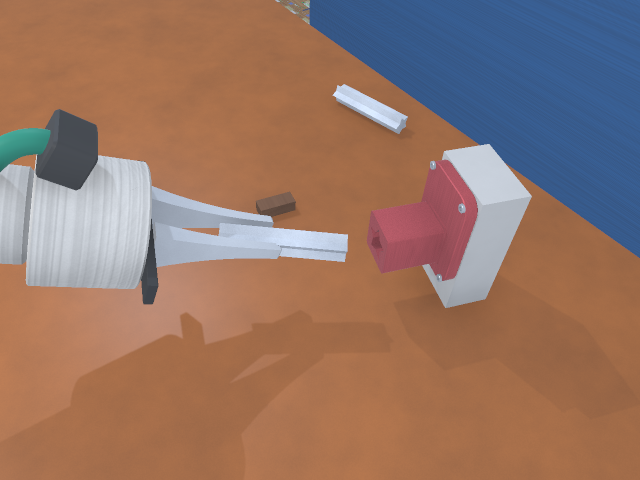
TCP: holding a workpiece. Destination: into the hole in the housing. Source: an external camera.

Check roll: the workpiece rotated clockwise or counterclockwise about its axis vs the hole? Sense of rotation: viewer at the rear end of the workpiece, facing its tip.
counterclockwise
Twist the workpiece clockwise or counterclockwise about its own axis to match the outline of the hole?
clockwise
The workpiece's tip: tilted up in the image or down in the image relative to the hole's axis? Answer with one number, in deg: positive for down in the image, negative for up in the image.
+16.0
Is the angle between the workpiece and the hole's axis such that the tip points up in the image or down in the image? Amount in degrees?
down, 16.0°
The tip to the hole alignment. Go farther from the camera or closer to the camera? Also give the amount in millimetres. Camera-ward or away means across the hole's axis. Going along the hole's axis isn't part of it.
Unclear from this view: somewhere between 6.0 mm closer and 4.0 mm farther. A closer look or another angle would help.
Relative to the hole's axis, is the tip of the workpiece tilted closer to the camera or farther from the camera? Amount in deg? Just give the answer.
closer, 7.7°
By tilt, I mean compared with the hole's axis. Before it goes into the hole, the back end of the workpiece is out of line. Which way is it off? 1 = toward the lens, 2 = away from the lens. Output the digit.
2
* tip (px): (346, 247)
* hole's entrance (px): (376, 242)
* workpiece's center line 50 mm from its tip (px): (278, 240)
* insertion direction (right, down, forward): [0.96, -0.18, 0.21]
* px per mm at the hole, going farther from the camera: 0.4
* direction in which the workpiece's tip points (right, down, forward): [0.99, 0.09, 0.07]
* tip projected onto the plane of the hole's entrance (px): (374, 241)
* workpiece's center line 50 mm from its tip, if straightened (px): (279, 259)
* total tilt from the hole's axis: 17.7°
